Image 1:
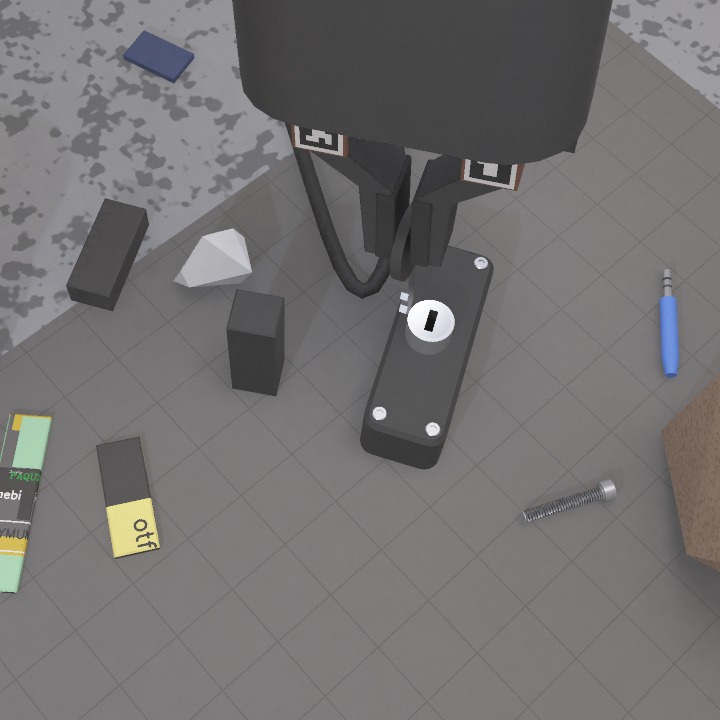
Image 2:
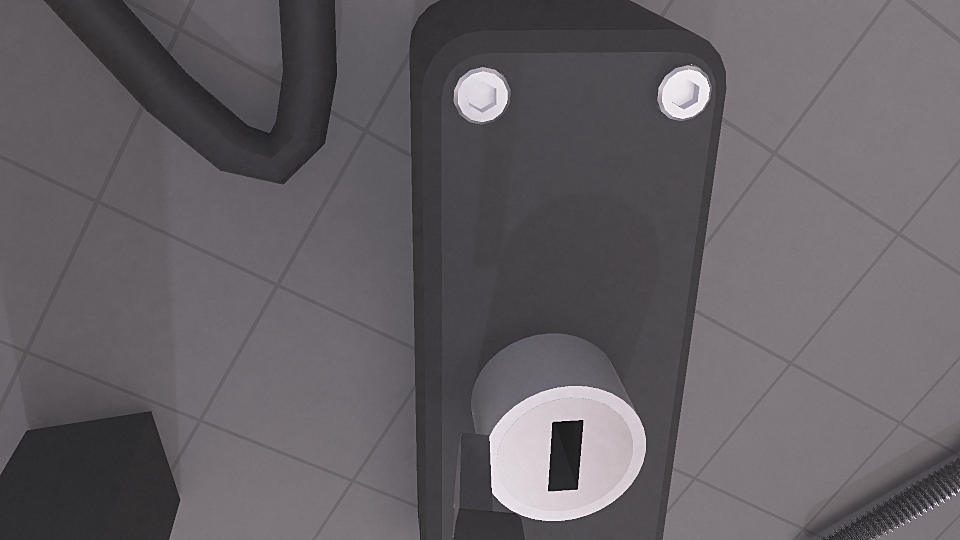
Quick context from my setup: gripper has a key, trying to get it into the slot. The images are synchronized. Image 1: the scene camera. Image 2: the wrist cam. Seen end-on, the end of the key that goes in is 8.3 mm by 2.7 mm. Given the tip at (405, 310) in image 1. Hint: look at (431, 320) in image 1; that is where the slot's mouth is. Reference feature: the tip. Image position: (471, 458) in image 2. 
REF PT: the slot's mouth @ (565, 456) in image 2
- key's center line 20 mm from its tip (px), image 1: (407, 273)
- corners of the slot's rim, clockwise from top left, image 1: (430, 309), (438, 311), (432, 332), (423, 329)
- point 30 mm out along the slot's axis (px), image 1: (441, 279)
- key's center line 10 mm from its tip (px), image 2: (470, 511)
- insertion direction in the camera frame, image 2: [-0.12, -0.43, 0.90]
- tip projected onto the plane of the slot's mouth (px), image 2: (470, 454)
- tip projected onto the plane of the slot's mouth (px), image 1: (405, 310)

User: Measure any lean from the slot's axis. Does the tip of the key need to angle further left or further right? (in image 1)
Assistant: Further left

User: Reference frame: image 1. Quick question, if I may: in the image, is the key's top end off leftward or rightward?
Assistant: It is off 6° leftward.

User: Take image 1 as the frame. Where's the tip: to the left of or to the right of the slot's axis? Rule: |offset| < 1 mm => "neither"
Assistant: left

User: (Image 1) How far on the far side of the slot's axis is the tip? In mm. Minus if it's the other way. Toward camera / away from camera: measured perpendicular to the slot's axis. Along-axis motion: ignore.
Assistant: 1.6

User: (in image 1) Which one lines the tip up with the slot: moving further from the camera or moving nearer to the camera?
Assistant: nearer

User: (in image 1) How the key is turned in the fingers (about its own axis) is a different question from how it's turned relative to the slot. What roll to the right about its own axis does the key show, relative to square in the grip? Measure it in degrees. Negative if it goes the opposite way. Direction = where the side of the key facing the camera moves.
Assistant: -6

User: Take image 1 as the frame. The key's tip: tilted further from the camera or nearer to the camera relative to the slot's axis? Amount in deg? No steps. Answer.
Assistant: 11 degrees nearer
